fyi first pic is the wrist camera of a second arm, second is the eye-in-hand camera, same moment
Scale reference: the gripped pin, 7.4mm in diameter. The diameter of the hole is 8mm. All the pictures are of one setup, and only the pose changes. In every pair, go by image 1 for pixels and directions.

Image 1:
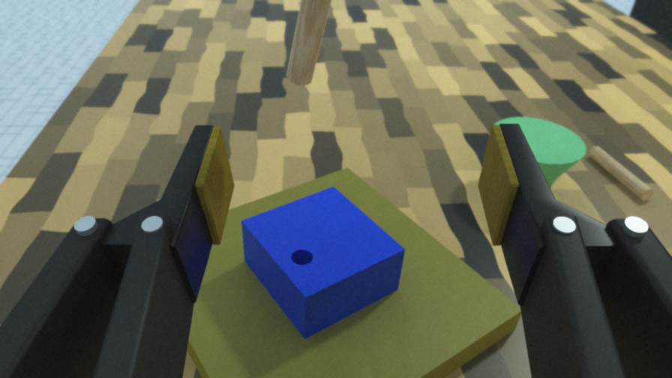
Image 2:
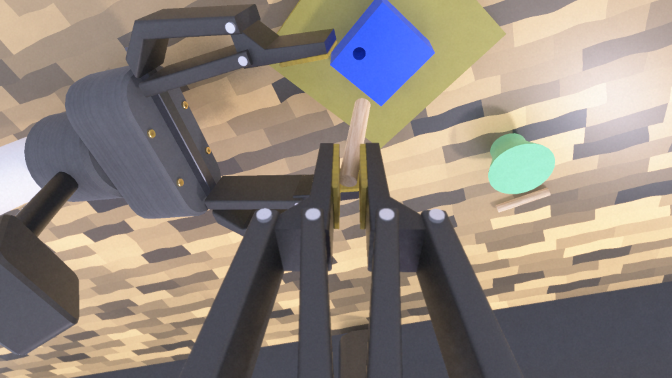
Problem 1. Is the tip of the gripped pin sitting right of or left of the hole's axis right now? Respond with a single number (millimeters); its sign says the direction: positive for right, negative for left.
-1.5

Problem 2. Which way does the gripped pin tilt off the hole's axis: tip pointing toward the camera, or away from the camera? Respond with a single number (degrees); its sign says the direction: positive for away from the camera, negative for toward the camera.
12

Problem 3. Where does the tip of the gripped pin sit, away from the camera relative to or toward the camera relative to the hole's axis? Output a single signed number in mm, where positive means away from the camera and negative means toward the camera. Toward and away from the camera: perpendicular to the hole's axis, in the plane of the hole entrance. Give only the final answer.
0.6
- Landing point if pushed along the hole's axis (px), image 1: [297, 256]

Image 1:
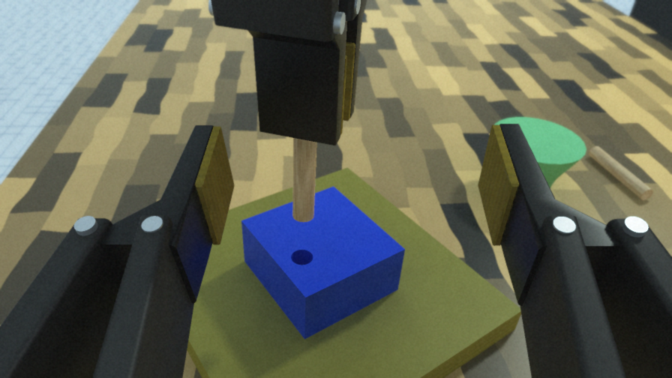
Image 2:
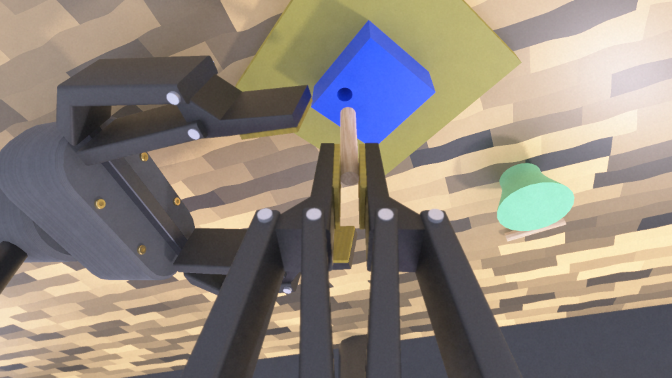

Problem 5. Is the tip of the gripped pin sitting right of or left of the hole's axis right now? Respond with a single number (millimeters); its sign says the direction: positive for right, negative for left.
0.2

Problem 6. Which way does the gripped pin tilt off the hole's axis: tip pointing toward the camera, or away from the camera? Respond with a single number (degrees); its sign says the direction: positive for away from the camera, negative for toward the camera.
-1

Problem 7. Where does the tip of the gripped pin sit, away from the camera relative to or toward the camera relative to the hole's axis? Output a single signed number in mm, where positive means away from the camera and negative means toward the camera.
1.6
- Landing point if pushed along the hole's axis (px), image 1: [302, 254]

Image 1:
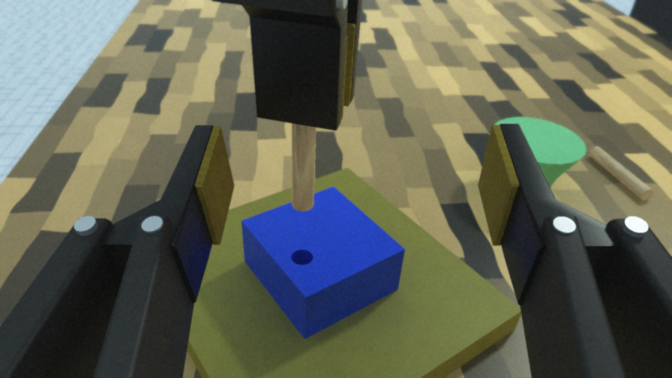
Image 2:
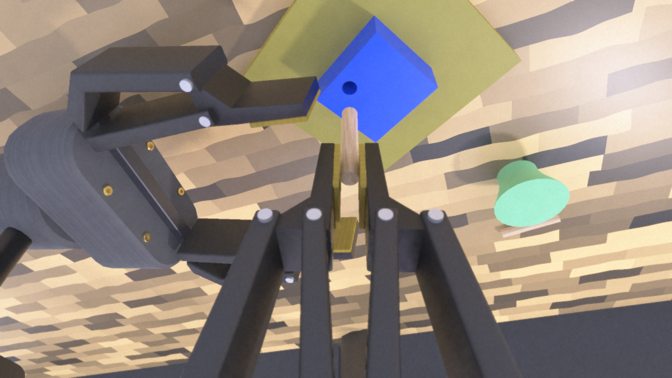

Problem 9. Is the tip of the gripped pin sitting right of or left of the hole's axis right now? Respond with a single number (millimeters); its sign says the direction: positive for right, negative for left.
0.0

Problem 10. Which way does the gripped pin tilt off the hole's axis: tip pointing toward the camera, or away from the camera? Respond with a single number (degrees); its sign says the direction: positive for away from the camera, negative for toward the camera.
0

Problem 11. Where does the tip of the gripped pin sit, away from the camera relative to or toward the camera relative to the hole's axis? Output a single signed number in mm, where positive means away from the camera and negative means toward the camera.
0.0
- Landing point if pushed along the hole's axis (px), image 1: [302, 257]
